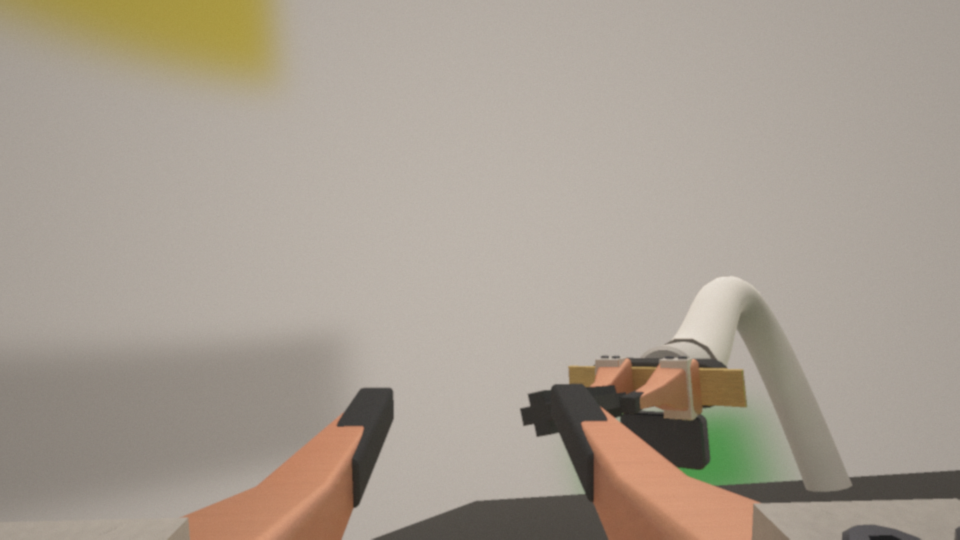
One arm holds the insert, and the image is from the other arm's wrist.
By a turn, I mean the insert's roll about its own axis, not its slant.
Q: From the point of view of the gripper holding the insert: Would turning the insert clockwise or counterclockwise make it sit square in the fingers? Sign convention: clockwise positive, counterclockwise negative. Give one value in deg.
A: -14
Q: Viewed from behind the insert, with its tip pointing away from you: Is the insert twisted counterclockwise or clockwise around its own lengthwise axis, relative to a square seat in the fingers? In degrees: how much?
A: 14 degrees clockwise
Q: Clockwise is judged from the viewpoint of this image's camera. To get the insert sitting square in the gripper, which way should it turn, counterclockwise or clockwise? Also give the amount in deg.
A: 14 degrees clockwise
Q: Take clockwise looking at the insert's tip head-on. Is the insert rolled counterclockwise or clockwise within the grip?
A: counterclockwise
